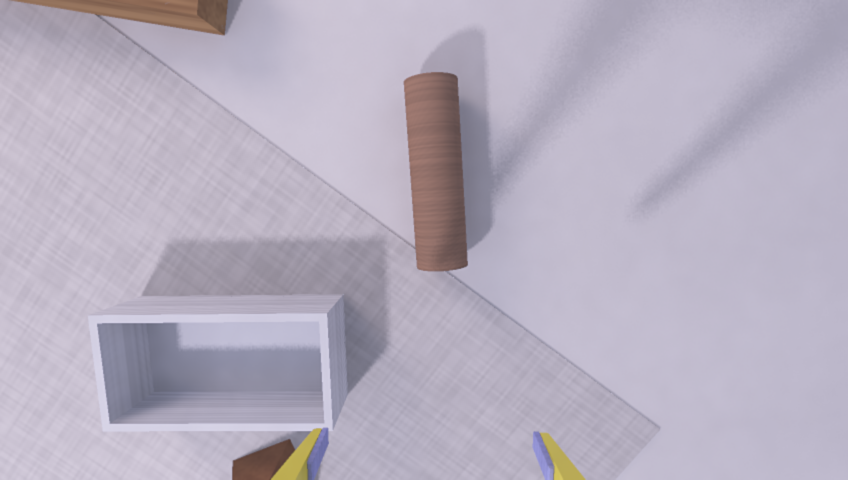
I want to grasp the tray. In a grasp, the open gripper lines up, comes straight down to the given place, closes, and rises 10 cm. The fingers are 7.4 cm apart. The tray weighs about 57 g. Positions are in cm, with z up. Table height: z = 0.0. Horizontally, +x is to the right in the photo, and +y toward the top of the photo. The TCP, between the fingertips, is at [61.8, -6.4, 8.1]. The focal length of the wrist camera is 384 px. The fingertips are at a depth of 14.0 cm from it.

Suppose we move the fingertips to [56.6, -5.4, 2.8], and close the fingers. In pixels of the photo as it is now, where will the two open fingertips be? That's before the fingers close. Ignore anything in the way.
[254, 347] and [401, 349]

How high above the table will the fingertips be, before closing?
2.8 cm

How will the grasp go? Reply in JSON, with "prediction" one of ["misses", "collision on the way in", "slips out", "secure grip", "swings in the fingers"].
{"prediction": "secure grip"}
